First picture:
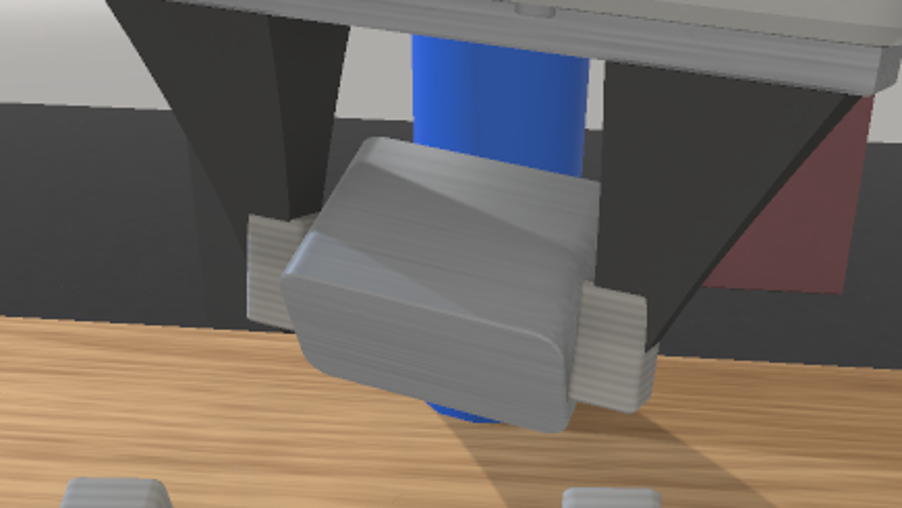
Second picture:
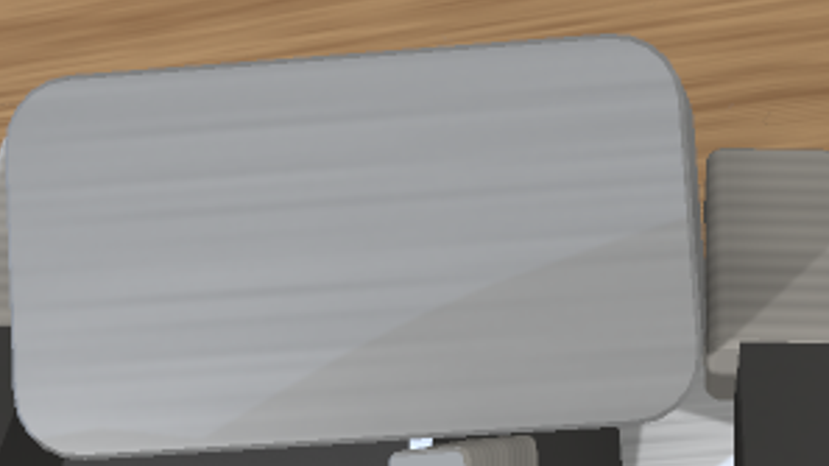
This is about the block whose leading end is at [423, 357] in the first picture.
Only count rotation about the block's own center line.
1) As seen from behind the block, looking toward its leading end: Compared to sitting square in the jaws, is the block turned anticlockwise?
Yes
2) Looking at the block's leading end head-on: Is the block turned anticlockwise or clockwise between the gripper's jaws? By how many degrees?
Clockwise, 5°
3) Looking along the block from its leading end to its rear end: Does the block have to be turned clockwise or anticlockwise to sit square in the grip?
Anticlockwise
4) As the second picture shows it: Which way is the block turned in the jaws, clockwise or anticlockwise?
Anticlockwise
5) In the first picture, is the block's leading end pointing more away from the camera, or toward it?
Toward
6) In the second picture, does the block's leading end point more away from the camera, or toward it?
Away
